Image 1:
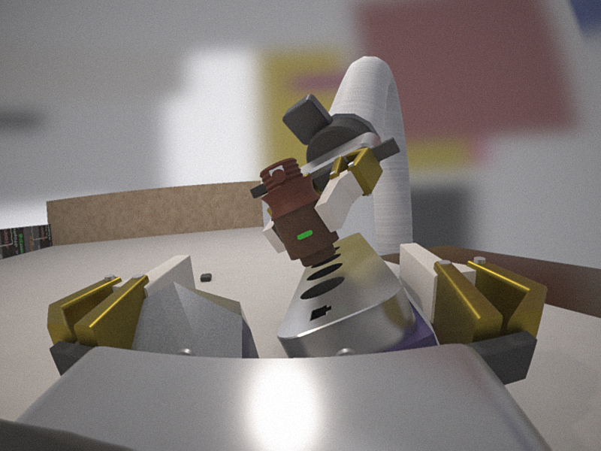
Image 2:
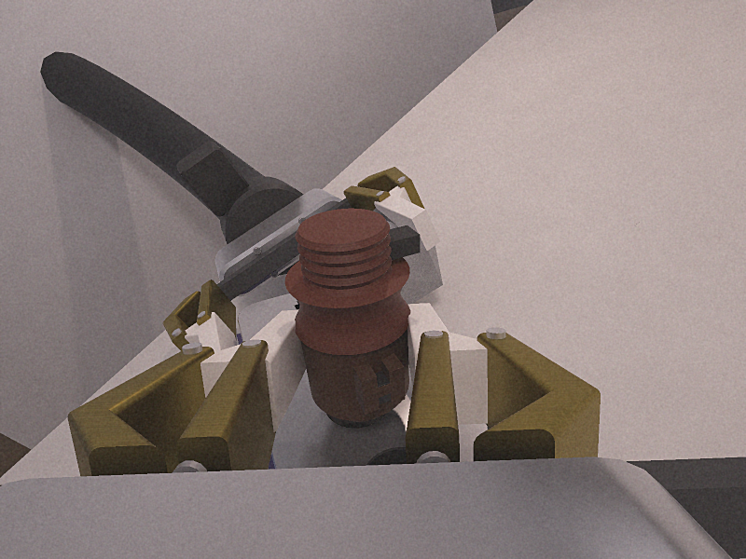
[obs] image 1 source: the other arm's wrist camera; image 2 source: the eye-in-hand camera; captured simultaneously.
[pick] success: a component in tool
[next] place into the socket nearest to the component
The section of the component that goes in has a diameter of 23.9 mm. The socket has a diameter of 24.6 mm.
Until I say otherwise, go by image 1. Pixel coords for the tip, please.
(319, 259)

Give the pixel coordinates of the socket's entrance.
(324, 271)

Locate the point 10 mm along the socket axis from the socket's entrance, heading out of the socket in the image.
(318, 257)

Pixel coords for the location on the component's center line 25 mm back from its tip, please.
(304, 225)

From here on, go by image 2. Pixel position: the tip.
(361, 396)

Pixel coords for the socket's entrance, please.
(357, 400)

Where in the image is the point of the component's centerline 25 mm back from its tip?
(355, 343)

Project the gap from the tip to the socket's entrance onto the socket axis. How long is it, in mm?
7.6 mm

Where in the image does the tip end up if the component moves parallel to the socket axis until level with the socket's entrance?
(363, 411)

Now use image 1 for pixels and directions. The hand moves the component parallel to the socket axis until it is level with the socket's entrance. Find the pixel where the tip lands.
(324, 269)

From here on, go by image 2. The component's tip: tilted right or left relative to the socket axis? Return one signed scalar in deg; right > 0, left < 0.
0

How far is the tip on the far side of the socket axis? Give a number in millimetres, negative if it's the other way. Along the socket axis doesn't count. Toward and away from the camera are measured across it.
-5.5

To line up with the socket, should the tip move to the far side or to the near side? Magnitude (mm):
5.5 mm to the far side

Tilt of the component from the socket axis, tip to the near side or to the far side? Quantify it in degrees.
0°
